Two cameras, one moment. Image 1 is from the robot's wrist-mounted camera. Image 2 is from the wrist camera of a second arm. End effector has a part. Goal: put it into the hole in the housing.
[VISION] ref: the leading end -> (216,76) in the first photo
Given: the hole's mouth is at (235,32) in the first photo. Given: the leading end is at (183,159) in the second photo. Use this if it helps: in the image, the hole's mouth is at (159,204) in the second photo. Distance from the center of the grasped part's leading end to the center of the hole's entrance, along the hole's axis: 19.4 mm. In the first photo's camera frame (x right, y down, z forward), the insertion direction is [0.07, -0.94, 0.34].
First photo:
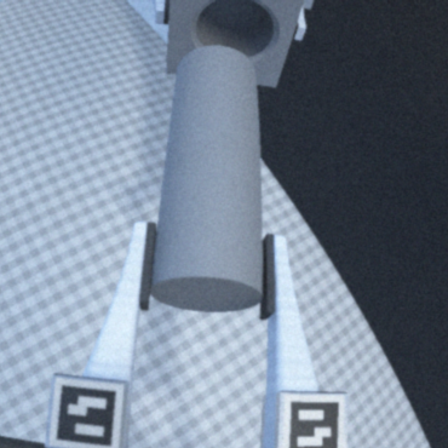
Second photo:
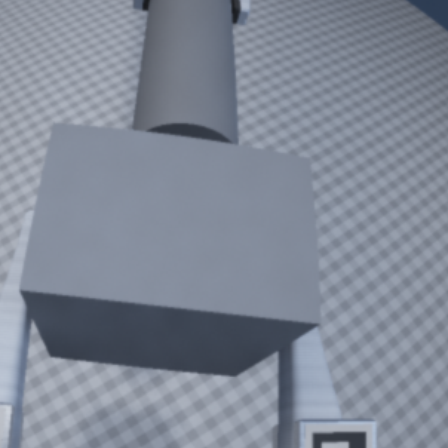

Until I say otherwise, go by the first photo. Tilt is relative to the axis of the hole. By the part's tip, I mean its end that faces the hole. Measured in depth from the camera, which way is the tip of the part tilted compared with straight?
Toward the camera
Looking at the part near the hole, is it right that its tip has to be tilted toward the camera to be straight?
No
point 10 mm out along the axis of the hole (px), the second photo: (162,167)
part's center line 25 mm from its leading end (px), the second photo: (187,92)
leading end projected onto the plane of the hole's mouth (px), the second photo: (180,225)
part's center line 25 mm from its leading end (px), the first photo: (214,124)
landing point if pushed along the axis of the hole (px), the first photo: (216,47)
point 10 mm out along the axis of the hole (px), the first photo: (236,45)
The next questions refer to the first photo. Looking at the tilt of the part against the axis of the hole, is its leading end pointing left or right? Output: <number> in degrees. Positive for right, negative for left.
1
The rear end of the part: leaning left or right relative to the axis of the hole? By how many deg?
1° left
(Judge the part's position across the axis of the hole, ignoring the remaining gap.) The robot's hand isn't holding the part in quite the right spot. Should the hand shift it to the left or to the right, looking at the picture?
It should shift it to the right.
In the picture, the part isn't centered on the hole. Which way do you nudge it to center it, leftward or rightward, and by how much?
Rightward, 7.4 mm
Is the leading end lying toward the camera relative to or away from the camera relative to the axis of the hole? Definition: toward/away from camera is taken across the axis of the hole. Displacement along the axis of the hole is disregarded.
away
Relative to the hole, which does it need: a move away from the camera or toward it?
toward
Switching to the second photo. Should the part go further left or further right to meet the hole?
left
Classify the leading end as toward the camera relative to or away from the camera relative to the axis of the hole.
away
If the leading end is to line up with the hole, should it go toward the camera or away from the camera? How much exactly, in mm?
9.3 mm toward
